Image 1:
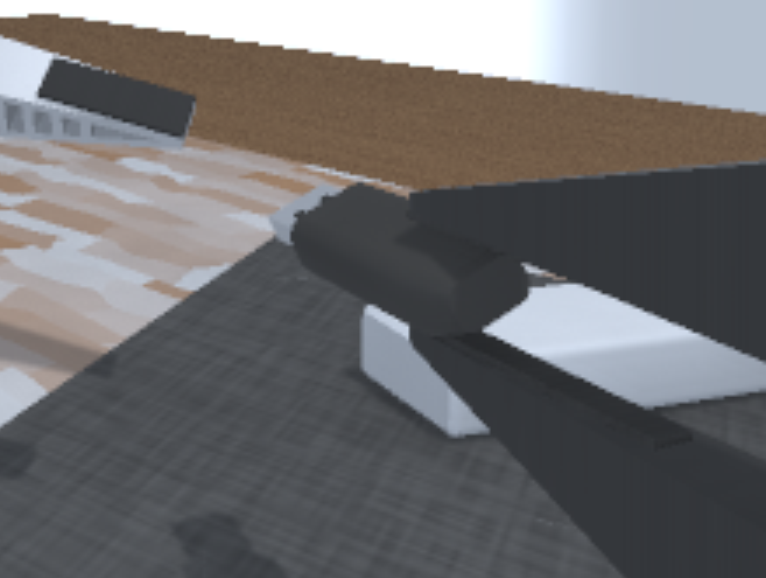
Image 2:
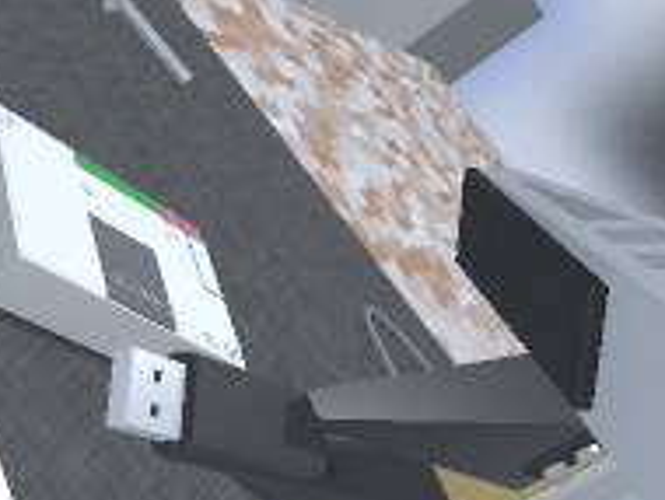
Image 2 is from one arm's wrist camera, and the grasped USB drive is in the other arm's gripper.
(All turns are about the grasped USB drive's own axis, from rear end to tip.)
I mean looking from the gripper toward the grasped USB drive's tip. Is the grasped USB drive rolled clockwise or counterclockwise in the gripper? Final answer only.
Counterclockwise
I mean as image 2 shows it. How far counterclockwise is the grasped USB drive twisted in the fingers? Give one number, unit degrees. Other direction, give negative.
-26
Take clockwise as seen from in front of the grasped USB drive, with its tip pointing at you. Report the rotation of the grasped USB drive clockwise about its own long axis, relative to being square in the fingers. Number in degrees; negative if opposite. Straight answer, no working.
+26
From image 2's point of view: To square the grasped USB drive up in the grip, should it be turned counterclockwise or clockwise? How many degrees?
26° counterclockwise
